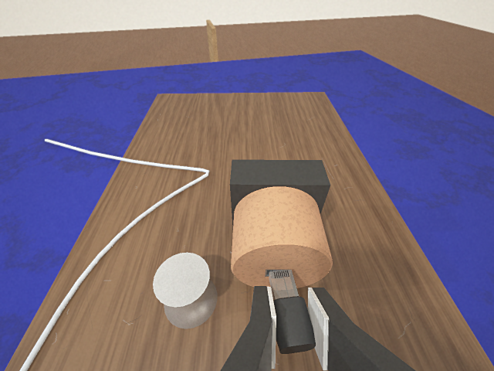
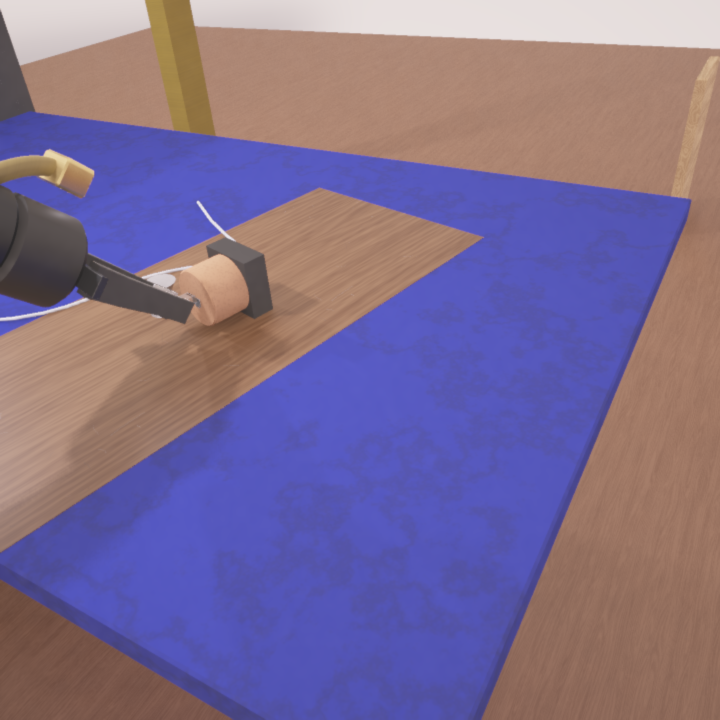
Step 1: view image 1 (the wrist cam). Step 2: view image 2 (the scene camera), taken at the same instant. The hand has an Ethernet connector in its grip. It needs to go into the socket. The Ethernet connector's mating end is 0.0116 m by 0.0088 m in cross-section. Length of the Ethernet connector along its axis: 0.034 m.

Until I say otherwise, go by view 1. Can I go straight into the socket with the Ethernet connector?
Not yet. Tilt the Ethernet connector's rear end 8 degrees to the left and 2 degrees away from the viewer, pivoting on its tip. Shift the Ethernet connector 1.1 mm to the left and 6.2 mm away from the viewer. Then slide it straight in.
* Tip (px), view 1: [279, 273]
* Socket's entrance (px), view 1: [277, 273]
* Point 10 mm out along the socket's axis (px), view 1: [279, 291]
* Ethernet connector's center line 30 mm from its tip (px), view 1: [295, 337]
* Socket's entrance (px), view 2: [196, 301]
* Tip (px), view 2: [192, 296]
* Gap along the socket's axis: 3.2 mm
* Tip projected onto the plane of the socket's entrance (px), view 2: [195, 295]
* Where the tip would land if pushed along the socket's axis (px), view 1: [279, 267]
